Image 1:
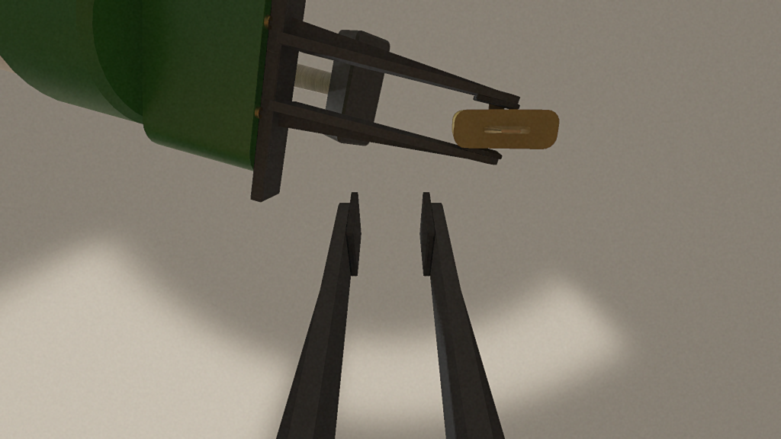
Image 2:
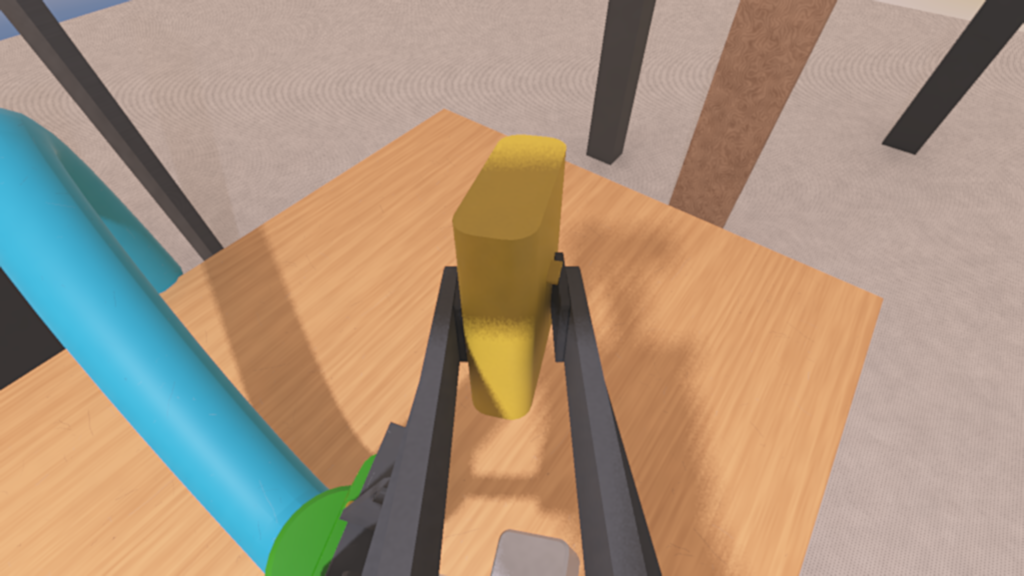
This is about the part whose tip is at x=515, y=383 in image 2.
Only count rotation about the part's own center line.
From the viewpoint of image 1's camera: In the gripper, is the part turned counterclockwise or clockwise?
Counterclockwise
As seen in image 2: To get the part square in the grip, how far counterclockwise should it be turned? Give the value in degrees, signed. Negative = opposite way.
14
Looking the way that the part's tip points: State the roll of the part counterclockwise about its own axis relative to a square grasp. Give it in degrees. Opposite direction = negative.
-14
